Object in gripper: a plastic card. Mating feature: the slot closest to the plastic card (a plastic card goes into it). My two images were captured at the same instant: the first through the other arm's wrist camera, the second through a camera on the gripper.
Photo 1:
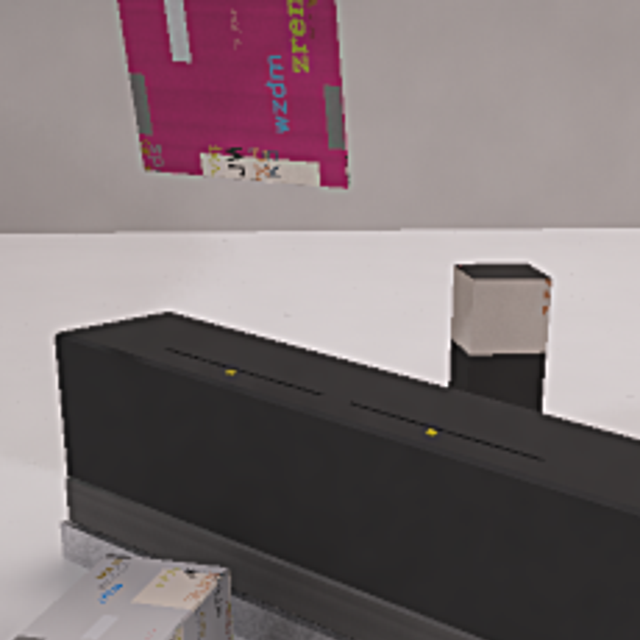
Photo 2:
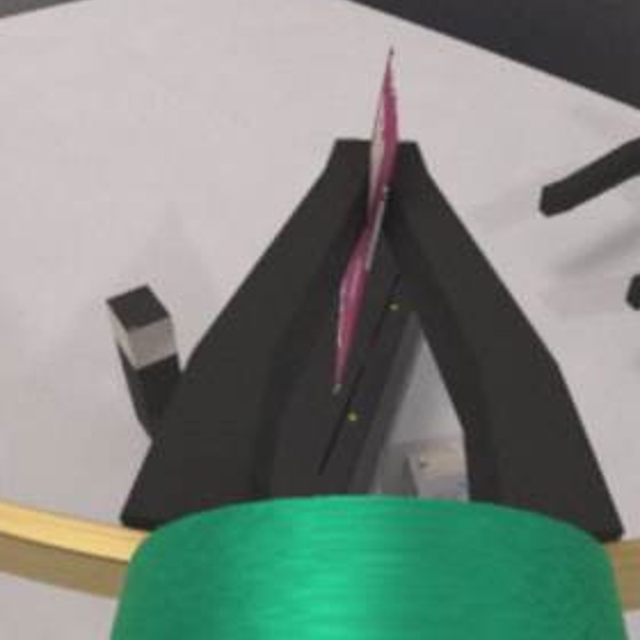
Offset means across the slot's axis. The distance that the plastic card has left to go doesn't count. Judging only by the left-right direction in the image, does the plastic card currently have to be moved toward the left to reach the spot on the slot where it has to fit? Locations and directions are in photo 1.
Yes

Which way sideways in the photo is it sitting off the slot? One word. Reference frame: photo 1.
right

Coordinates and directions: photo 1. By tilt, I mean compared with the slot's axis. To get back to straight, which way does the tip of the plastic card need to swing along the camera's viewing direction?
Toward the camera

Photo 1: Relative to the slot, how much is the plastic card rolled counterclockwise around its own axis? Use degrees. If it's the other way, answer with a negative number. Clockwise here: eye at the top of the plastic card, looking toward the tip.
15

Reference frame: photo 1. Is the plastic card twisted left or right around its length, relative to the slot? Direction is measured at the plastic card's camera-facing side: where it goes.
Right

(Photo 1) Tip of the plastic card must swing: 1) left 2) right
1

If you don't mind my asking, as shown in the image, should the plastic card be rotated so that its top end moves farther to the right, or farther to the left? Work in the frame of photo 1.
Its top end should move 5° farther to the right.
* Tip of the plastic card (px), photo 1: (244, 179)
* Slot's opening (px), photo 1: (241, 371)
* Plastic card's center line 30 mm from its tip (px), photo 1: (227, 35)
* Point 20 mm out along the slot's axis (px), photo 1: (239, 287)
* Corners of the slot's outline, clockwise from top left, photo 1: (167, 350), (171, 349), (322, 393), (318, 394)
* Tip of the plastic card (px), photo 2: (340, 328)
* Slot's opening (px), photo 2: (343, 415)
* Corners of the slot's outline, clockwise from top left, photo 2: (361, 365), (365, 366), (321, 472), (317, 471)
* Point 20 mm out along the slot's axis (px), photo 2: (344, 380)
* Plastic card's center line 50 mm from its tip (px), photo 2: (368, 203)
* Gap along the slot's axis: 44 mm
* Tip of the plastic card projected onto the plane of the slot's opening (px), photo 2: (338, 413)
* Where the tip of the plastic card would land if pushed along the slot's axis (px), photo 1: (249, 370)

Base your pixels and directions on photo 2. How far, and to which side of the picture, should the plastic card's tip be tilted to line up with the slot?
8° to the right

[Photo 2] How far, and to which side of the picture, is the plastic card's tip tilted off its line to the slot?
8° to the left
